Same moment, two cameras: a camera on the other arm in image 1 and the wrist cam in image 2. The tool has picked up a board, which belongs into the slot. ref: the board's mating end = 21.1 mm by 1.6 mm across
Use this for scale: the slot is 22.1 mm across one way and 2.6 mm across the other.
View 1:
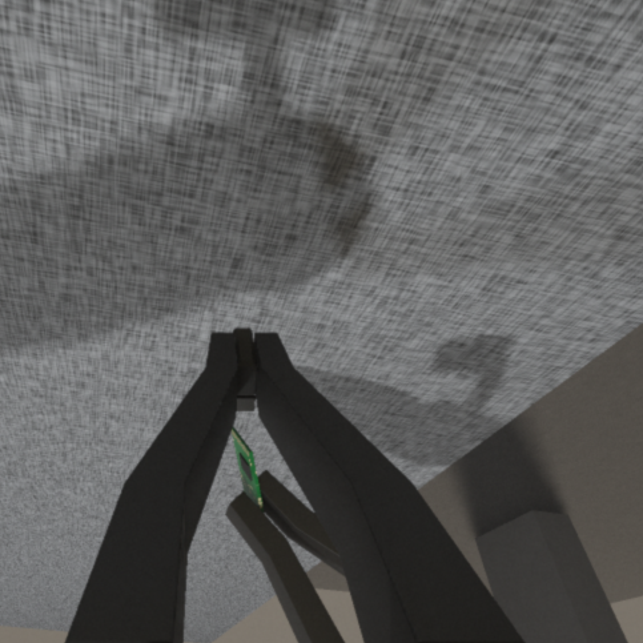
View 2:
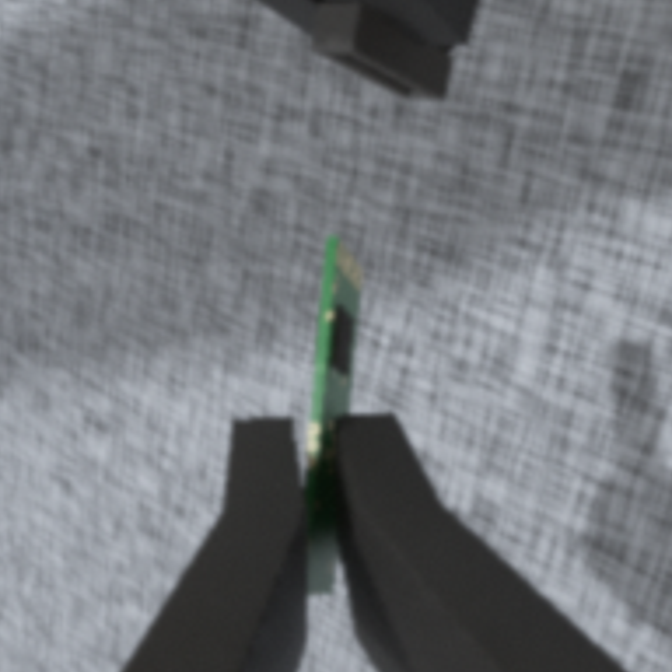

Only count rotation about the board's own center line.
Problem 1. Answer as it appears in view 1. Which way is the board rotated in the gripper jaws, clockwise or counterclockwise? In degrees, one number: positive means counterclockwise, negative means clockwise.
-17
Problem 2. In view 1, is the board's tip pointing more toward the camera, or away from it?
Toward
